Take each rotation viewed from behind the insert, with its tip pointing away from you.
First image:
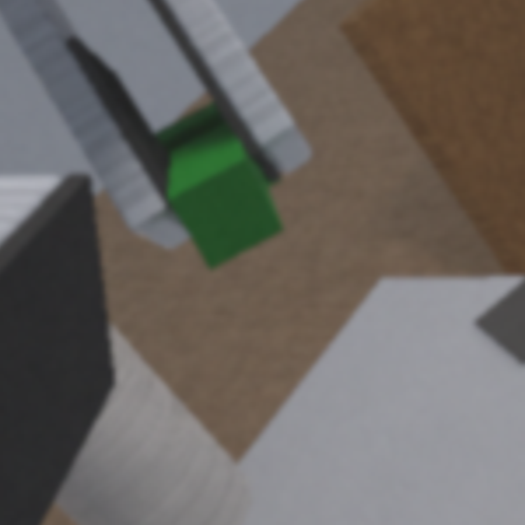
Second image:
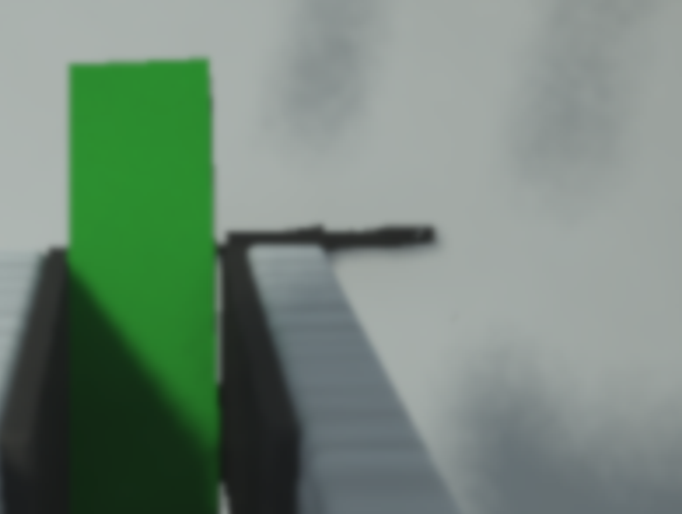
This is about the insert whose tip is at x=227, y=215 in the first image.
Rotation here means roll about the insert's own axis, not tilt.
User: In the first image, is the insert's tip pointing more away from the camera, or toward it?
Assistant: Toward
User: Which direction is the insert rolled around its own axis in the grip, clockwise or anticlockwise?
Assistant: Anticlockwise
